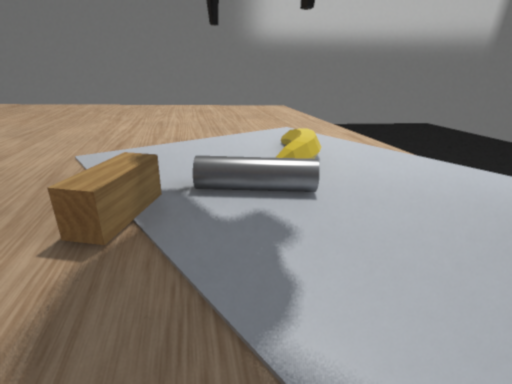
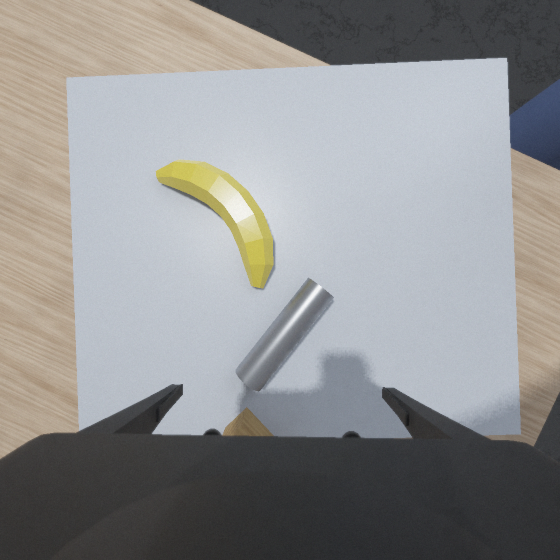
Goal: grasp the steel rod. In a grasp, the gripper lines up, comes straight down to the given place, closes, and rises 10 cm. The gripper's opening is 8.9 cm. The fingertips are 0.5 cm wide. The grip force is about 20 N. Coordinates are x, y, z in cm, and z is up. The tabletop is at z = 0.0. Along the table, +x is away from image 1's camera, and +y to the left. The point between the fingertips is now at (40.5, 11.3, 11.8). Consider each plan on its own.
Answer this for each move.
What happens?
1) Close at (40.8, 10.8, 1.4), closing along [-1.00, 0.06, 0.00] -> It's held firmly, and lifts cleanly.
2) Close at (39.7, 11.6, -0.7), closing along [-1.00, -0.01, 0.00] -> A finger hits the table on the way in.
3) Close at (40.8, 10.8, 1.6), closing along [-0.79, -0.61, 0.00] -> It slips out of the fingers as they lift.
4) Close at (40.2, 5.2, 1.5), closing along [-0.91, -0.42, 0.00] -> A finger catches its edge, and pushes it aside.
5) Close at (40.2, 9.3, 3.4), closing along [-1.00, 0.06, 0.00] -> The fingers miss it, and close on air.
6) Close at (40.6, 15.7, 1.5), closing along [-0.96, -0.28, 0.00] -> A finger catches its edge, and pushes it aside.
